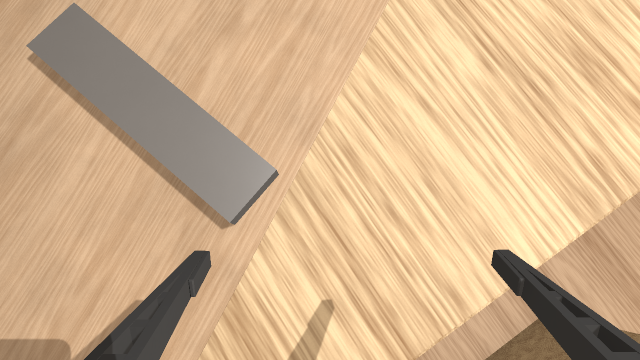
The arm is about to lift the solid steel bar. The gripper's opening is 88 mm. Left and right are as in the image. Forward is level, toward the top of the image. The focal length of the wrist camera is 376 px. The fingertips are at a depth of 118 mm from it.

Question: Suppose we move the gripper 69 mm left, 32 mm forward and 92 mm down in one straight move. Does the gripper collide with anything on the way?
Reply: No
